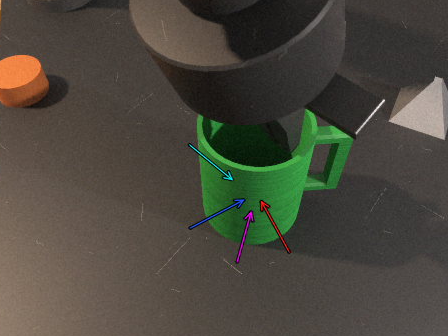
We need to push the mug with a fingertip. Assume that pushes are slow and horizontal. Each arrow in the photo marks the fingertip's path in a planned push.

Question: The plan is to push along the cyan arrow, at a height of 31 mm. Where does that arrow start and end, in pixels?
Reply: From (189, 144) to (232, 179)

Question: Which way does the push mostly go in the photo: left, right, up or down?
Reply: right

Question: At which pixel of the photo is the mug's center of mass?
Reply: (260, 171)

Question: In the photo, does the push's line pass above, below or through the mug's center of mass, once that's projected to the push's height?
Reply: Below it

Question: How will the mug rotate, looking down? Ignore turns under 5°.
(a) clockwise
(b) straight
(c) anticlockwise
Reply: c
